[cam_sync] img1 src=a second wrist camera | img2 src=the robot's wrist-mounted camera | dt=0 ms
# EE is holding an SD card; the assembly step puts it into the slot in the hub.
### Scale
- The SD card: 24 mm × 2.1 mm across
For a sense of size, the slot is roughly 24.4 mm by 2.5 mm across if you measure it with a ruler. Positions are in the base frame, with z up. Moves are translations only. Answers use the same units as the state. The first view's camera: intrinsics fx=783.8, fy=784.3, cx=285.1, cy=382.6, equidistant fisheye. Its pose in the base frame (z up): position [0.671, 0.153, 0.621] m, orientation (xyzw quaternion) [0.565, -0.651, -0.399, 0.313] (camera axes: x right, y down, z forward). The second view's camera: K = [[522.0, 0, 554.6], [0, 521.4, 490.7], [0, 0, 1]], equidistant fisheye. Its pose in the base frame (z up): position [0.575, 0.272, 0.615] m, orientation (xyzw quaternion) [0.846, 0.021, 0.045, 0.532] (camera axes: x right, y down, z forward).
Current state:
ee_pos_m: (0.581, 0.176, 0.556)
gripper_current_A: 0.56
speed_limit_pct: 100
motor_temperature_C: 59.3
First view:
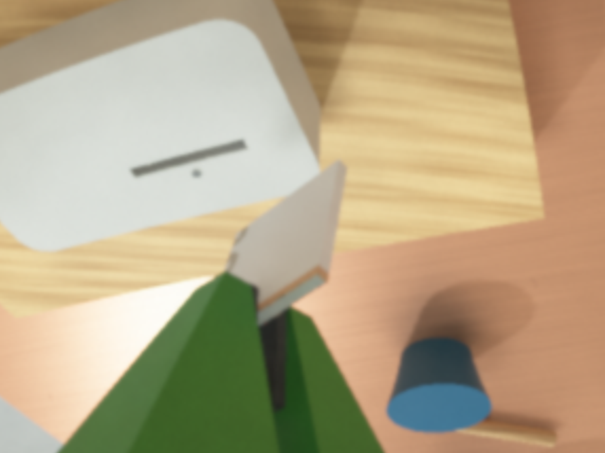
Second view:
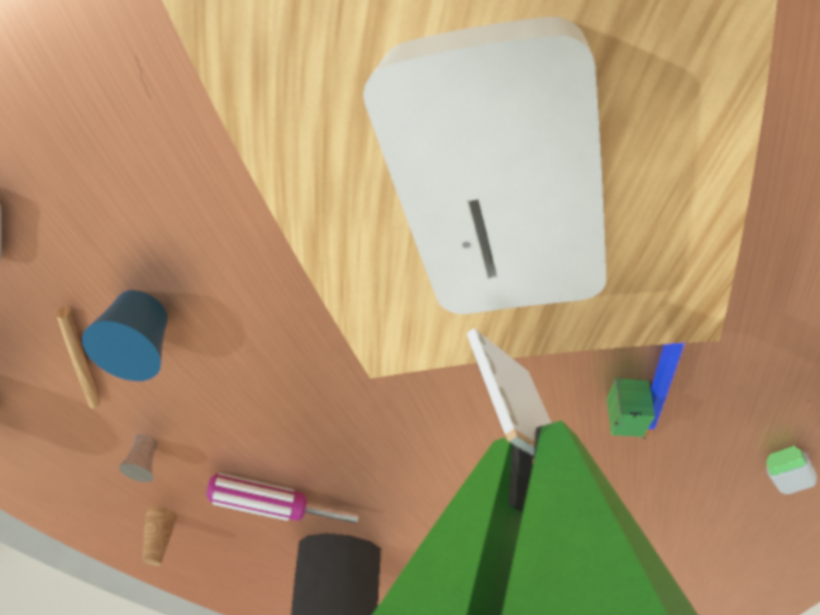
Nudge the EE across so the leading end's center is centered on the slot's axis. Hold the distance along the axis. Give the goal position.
(0.577, 0.197, 0.556)
